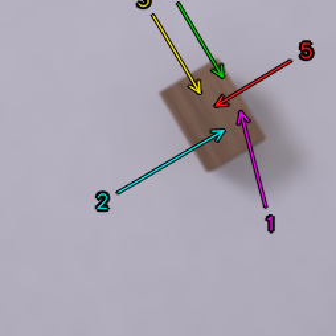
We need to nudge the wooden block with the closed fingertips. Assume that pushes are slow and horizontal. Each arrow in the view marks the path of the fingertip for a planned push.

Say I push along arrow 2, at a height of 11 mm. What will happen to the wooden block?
It slides, and turns counterclockwise by about 60° (seen from above).
